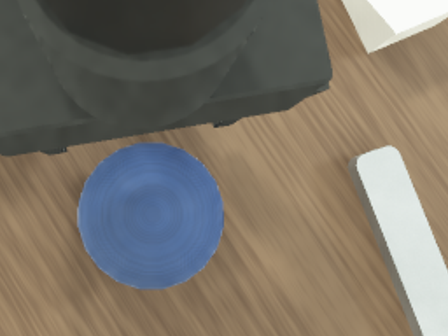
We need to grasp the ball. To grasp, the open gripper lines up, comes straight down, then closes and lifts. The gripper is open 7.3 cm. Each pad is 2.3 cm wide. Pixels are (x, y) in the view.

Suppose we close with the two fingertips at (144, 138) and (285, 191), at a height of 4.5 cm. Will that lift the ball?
No.
